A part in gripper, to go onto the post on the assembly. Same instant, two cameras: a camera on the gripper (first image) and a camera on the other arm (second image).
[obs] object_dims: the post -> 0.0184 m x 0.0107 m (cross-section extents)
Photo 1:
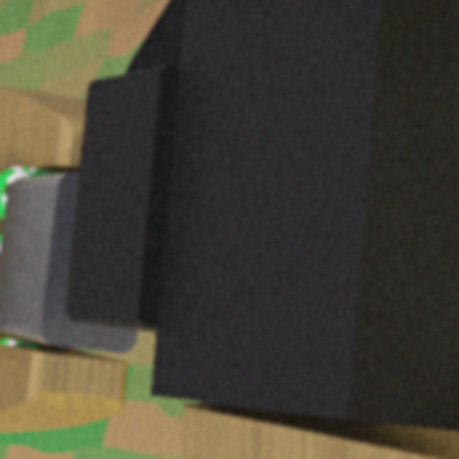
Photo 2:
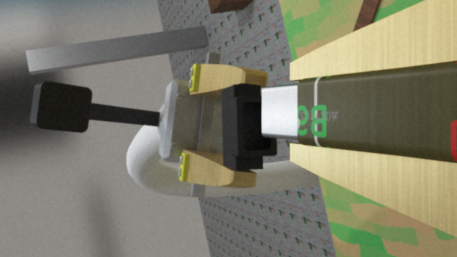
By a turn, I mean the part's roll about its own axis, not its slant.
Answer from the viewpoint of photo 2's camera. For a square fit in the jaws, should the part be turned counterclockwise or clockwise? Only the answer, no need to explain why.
clockwise
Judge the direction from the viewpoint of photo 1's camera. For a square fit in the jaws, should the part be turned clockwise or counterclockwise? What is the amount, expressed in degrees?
counterclockwise, 8°
